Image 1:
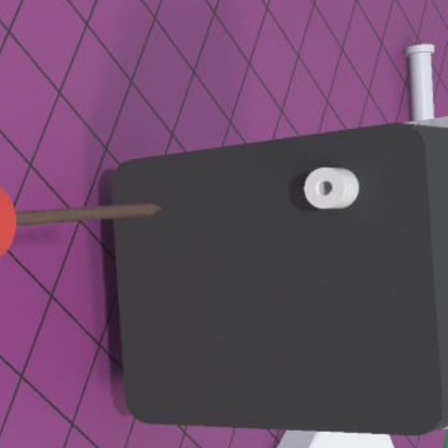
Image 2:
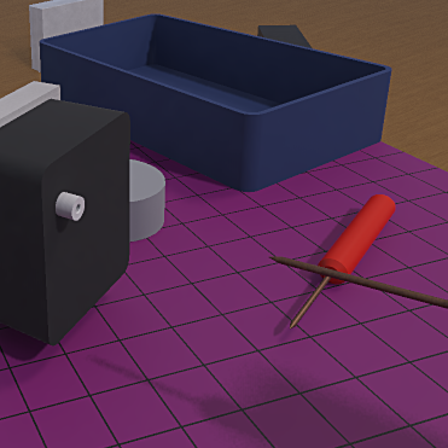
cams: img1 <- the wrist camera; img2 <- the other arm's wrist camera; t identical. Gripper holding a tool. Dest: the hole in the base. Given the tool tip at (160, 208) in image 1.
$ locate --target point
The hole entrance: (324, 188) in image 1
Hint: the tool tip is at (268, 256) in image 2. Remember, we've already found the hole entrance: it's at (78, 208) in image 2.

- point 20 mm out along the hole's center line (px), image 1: (266, 187)
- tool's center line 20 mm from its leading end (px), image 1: (77, 214)
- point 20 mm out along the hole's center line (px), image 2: (143, 227)
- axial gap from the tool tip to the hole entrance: 51.2 mm
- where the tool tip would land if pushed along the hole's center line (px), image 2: (84, 204)
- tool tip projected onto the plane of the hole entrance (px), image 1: (324, 207)
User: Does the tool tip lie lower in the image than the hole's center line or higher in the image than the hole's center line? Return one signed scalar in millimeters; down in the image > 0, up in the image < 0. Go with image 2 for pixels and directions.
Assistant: -1.7
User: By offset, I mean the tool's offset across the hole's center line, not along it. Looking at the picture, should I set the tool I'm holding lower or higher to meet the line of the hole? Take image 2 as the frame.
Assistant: lower
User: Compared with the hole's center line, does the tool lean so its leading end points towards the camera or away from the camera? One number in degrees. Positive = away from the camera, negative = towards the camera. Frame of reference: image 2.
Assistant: -2
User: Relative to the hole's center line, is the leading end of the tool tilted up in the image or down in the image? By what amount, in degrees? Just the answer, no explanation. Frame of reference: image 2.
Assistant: 1° down
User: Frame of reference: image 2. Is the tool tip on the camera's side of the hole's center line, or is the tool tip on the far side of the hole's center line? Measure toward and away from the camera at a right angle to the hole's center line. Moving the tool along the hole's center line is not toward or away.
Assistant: far side
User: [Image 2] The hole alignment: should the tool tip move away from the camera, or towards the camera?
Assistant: towards
